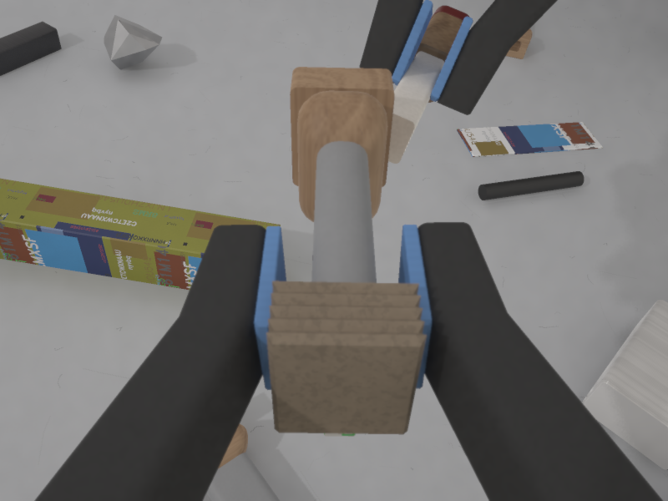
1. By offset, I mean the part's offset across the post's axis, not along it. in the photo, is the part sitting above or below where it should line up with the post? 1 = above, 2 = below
1

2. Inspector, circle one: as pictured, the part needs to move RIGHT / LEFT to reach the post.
Right

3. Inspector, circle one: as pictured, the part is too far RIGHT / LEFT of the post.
Left

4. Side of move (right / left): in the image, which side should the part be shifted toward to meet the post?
Right

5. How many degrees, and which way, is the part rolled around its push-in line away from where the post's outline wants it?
15° counterclockwise.

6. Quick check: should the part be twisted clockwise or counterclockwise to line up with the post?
clockwise

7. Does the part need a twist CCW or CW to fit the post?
It needs a 15° twist CW.

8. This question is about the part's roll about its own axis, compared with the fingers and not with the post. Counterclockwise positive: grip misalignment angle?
-2°

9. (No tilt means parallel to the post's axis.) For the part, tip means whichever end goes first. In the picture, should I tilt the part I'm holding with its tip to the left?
No

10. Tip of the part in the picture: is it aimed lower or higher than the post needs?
higher

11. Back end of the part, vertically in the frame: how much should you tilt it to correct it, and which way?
6°, up

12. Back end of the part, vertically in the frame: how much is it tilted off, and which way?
6°, down
